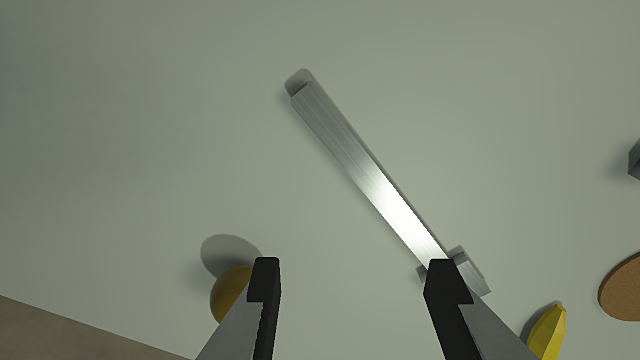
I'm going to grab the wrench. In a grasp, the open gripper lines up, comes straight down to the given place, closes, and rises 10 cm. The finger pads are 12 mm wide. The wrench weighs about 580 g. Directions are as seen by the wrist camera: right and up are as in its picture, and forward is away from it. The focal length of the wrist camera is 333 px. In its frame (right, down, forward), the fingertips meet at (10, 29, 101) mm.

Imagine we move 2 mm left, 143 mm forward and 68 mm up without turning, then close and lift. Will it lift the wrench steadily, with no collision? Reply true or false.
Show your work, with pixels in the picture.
Open fingertips: (300, 127) and (360, 127)
Their height above the table: 4 mm
Way in: clear.
The fingers overlap it by 8 mm from their tips.
Width at the pads: 37 mm
Once gripped, the pads press on it about 25° from head-on.
Weight: about 580 g
Center of mass: (404, 220), 102 mm horizontally from the middle of where it's gripped
That's more twist than the pads can resist.
Answer: false

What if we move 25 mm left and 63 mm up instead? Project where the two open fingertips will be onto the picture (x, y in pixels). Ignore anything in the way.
(197, 66) and (342, 67)

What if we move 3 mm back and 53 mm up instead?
(279, 97) and (429, 98)

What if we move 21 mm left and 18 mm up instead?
(211, 214) and (356, 216)
